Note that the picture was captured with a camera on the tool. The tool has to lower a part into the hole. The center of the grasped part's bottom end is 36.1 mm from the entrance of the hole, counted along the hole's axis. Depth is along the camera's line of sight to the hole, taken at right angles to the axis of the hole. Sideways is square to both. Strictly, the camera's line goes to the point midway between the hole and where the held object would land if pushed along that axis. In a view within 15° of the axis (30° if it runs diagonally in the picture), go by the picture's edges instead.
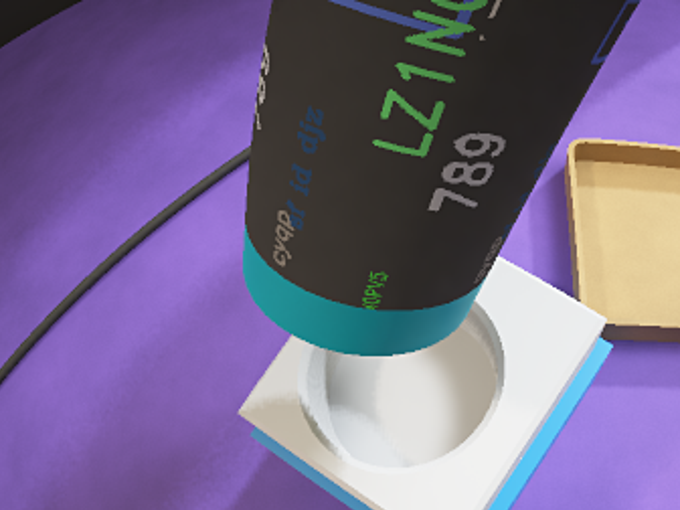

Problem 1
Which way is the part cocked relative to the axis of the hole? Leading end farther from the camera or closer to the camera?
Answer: closer
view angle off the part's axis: 47.6°
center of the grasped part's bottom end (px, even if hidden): (359, 270)
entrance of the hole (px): (398, 368)
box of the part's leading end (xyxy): [252, 206, 461, 353]
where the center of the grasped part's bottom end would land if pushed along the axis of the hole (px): (389, 334)
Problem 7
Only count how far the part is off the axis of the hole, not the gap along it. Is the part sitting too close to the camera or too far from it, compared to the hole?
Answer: Too far
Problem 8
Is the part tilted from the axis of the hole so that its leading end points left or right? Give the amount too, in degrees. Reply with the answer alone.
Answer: left, 27.5°
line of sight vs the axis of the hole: 21.5°
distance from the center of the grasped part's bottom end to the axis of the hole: 10.5 mm
